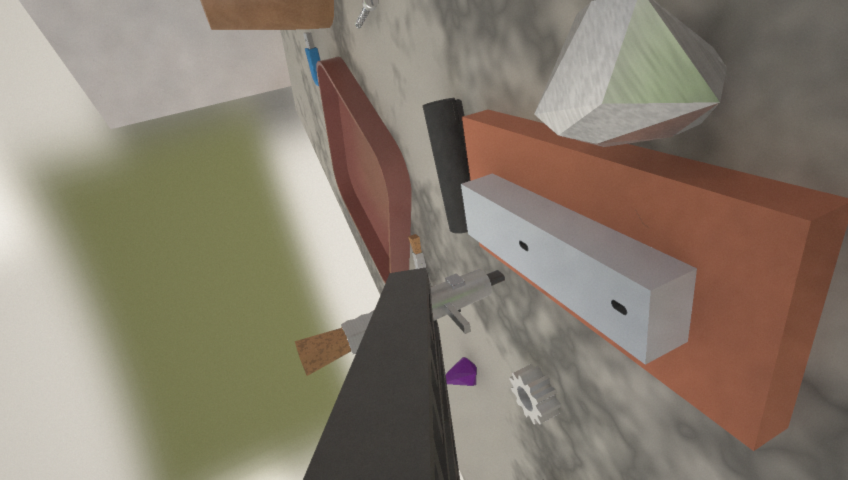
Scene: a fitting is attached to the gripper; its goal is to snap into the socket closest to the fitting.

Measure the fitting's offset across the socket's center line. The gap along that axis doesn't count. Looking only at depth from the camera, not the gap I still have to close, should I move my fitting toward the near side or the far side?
Toward the far side.
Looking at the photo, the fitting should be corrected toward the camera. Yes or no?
No
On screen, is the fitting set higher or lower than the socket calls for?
lower
